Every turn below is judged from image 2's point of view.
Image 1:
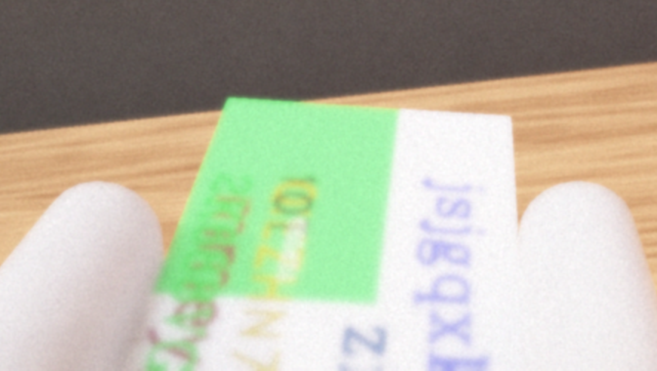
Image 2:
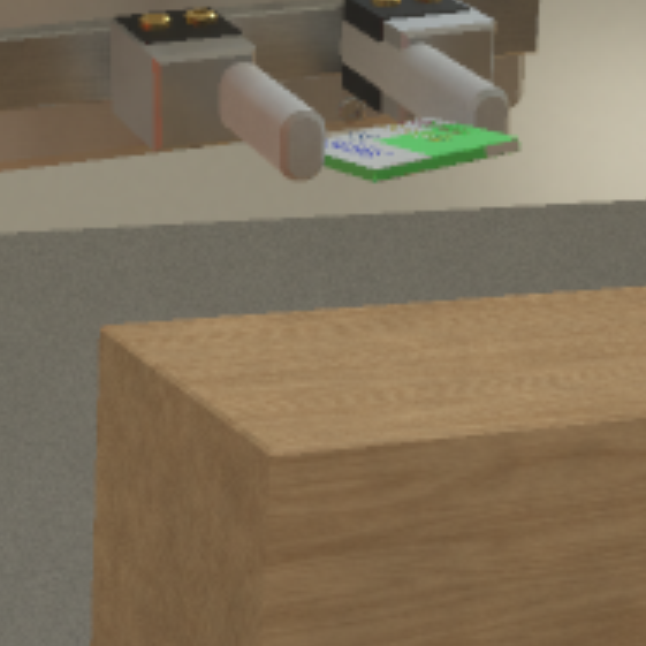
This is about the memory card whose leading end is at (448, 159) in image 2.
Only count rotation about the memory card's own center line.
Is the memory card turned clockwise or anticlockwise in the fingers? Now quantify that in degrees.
anticlockwise, 5°
